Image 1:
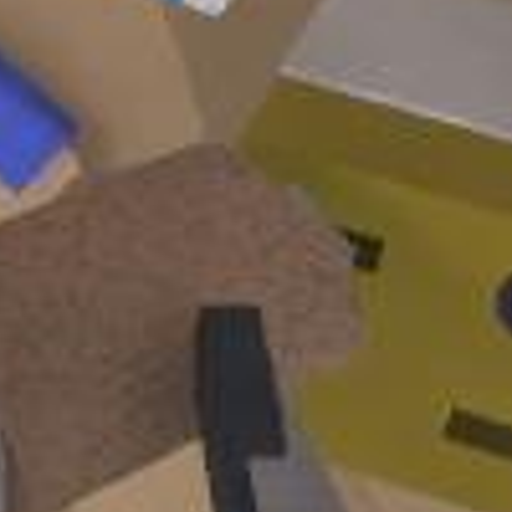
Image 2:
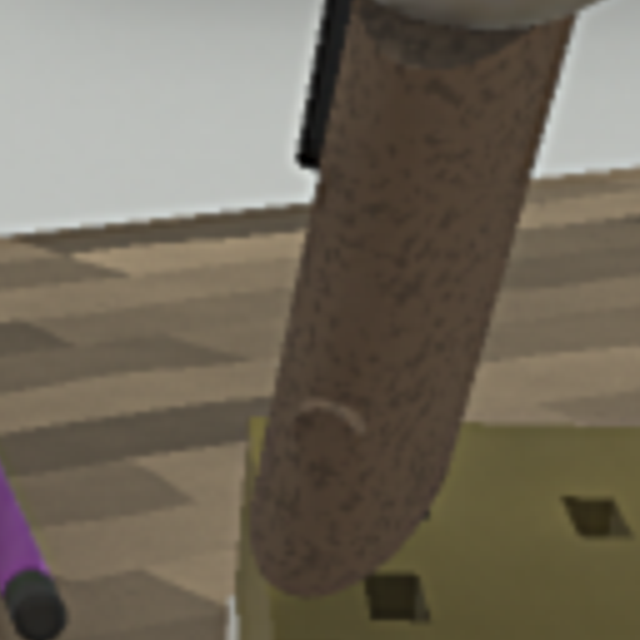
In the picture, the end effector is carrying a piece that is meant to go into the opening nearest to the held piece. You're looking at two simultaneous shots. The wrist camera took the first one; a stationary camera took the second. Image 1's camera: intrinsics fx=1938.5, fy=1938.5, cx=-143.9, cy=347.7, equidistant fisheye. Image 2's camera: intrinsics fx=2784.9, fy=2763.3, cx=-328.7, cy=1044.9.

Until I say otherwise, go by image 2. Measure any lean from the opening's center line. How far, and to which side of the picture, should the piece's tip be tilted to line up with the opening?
6.0° to the right
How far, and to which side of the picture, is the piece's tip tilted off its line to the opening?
6.0° to the left
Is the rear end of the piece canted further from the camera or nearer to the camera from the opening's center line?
nearer
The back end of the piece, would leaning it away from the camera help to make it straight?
Yes
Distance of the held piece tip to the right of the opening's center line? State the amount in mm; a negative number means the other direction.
-5
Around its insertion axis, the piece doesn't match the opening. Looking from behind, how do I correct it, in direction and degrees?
Counter-clockwise by 17.9°
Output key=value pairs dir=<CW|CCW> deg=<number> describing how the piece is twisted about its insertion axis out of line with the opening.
dir=CW deg=17.9
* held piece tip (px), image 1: (322, 225)
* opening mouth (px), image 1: (328, 241)
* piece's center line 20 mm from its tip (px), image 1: (187, 287)
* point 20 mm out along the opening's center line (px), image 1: (280, 332)
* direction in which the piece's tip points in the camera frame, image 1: [0.82, -0.35, 0.46]
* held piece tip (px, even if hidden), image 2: (339, 531)
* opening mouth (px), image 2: (395, 596)
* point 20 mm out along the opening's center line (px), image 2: (424, 336)
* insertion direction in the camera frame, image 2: [0.01, 0.89, 0.45]
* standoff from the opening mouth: 5 mm
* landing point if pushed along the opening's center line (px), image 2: (332, 595)
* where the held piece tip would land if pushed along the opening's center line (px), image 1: (333, 204)
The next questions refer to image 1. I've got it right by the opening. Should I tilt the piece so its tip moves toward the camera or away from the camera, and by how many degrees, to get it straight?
Tip away from the camera, 10.9°
